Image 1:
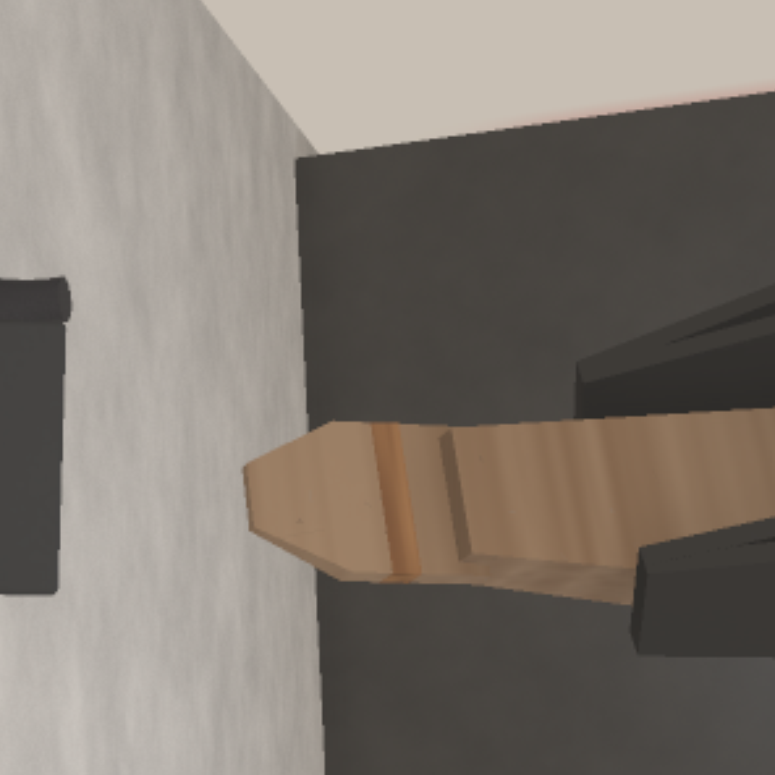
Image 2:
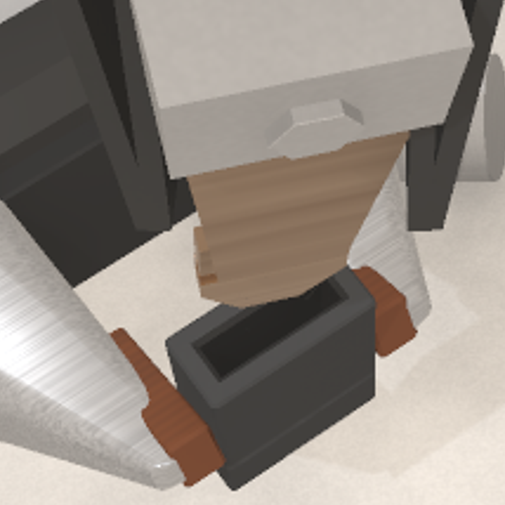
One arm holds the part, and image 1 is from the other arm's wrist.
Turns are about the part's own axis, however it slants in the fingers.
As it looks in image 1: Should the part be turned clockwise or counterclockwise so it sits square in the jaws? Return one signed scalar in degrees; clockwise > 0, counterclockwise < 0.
-14
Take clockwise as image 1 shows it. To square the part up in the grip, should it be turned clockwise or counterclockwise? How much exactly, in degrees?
counterclockwise, 14°
